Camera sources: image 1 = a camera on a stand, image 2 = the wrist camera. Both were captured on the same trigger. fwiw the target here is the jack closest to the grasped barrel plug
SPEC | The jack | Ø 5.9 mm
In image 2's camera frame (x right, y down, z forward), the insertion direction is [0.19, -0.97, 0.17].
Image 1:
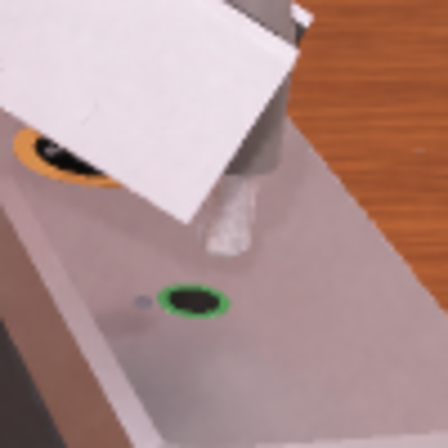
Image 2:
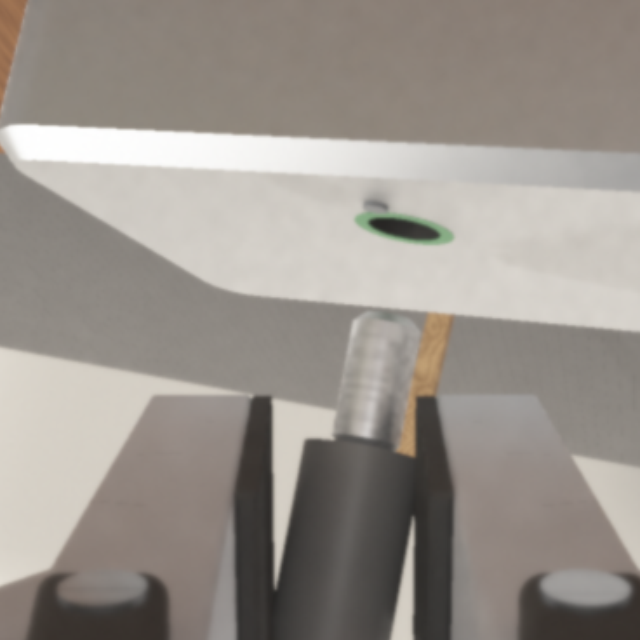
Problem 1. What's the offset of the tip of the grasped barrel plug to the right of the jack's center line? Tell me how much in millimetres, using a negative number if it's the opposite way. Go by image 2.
0.2
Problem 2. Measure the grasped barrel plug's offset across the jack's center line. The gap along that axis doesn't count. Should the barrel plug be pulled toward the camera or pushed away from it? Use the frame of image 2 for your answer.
pulled
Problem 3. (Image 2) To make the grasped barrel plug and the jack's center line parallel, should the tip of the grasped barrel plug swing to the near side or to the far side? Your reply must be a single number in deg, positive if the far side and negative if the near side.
1
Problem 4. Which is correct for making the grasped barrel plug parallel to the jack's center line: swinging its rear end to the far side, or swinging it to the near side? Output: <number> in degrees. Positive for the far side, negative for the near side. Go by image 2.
-1
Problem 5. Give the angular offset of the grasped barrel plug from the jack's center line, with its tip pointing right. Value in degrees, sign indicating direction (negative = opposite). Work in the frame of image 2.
-1
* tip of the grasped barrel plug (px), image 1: (223, 248)
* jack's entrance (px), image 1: (193, 301)
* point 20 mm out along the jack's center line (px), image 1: (210, 135)
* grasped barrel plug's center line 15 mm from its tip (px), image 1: (239, 123)
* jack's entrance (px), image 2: (404, 228)
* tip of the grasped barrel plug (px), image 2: (388, 317)
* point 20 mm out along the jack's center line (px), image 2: (355, 474)
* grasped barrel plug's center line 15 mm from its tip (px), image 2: (354, 500)
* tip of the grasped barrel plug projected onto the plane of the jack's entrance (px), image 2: (404, 237)
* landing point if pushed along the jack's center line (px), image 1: (217, 303)
